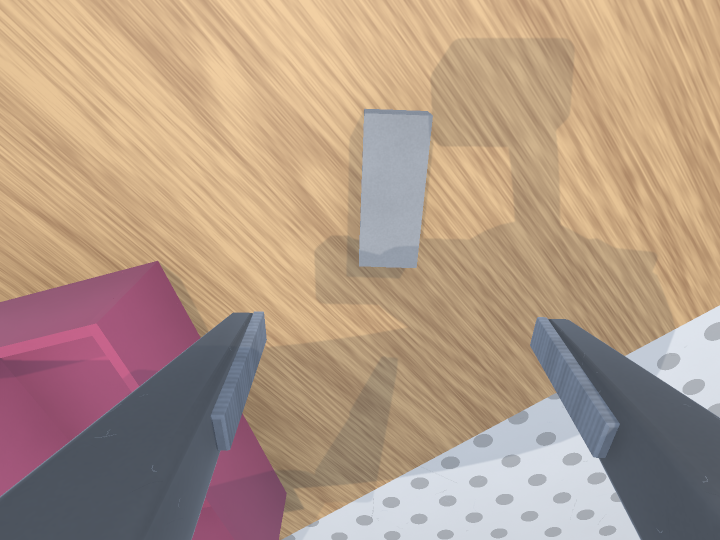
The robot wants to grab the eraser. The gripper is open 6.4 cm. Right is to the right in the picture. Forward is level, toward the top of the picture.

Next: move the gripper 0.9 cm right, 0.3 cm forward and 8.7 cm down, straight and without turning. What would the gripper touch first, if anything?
The table

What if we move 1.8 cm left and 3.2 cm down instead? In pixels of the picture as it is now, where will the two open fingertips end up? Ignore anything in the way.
[227, 265] and [436, 269]

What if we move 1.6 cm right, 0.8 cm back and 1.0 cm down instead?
[337, 329] and [574, 334]
